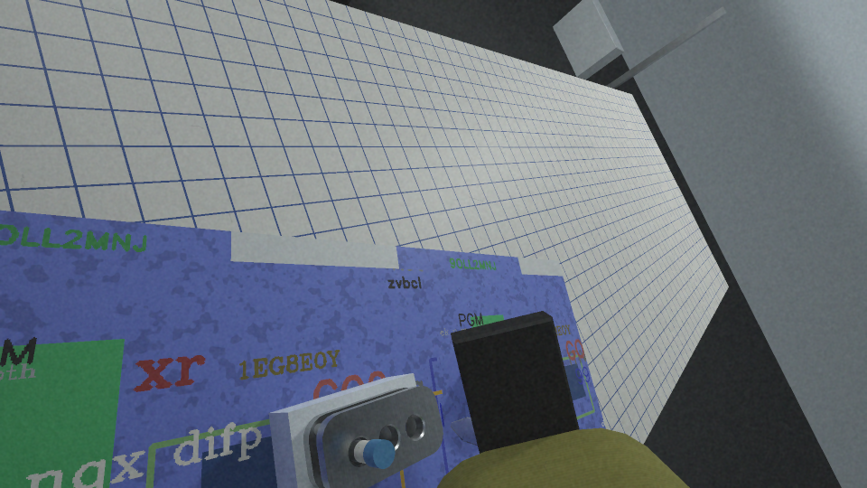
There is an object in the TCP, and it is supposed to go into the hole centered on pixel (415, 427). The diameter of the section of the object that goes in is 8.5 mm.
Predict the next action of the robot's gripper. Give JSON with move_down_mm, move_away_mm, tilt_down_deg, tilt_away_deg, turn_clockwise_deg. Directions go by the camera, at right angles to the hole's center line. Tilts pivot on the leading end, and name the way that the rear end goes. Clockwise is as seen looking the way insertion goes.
{"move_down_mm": 1.1, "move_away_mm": 12.8, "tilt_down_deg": -10, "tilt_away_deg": -5, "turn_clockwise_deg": 0}
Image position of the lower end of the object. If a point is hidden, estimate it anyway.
(452, 425)
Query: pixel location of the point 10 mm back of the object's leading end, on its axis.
(471, 430)
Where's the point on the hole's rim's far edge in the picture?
(424, 427)
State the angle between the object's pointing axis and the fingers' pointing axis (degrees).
43
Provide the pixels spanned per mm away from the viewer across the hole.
1.6
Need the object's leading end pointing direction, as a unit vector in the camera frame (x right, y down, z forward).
[-0.66, 0.15, 0.74]
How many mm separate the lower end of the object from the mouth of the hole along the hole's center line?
43 mm
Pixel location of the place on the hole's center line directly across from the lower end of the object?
(475, 428)
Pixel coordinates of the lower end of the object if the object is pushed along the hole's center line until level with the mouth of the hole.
(393, 424)
